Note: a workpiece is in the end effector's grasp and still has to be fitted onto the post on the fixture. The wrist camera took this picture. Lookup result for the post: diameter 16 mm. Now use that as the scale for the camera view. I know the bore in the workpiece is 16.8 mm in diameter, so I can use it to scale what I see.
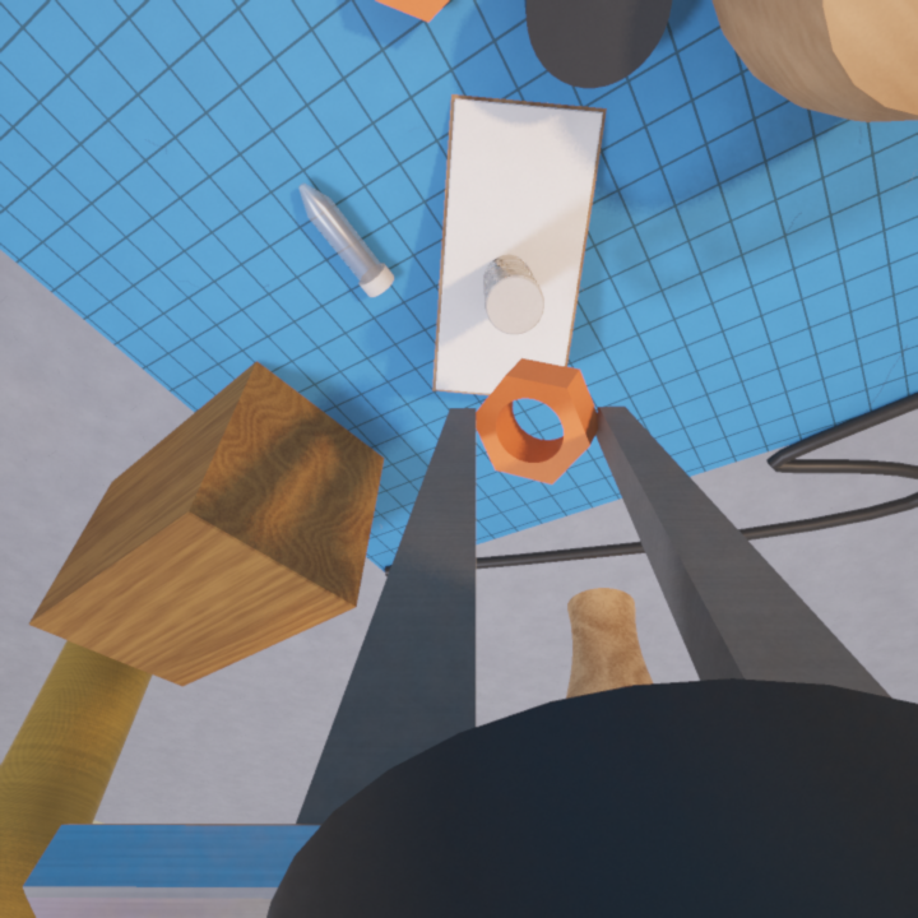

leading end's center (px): (544, 409)
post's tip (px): (515, 306)
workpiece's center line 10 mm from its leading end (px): (533, 425)
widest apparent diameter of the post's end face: 56 px
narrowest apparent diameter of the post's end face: 55 px
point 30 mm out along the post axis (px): (522, 334)
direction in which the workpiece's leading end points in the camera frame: [0.37, -0.43, 0.83]
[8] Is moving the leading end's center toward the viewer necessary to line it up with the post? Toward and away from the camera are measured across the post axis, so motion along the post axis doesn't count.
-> yes
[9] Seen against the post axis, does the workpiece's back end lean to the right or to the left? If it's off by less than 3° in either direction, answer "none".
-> left
